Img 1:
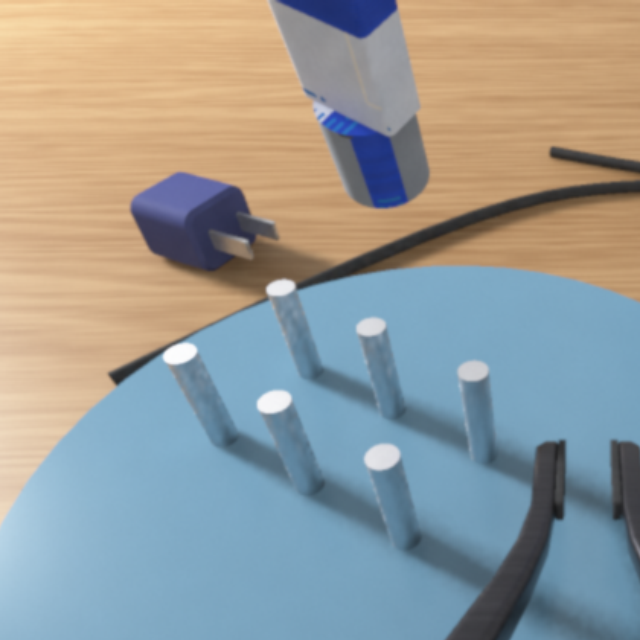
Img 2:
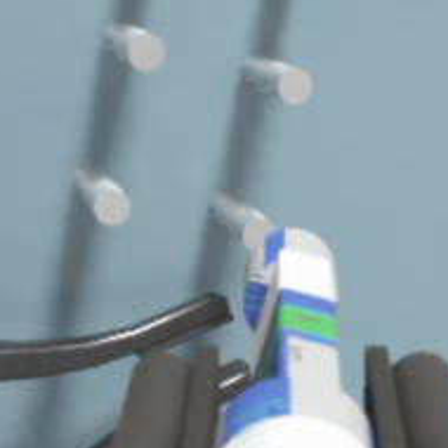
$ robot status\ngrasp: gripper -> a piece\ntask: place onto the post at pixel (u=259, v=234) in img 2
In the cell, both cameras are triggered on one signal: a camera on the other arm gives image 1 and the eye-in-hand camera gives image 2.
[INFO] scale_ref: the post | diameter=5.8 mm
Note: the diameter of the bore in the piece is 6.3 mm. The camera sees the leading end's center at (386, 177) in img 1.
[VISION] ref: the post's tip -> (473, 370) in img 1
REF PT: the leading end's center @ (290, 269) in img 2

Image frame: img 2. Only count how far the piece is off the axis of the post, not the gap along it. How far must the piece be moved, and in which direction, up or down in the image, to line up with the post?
5.5 mm down
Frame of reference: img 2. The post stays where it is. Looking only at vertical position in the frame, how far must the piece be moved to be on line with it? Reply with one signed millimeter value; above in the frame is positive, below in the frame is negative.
-5.5 mm
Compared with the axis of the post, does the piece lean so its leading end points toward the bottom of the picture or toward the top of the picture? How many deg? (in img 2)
5 deg up
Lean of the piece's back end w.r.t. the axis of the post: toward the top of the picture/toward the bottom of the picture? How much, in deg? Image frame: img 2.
5 deg down
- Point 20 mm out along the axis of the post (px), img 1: (461, 279)
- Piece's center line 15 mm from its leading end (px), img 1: (356, 80)
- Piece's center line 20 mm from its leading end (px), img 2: (290, 329)
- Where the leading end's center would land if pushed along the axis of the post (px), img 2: (215, 206)
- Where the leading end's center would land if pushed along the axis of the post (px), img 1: (429, 391)
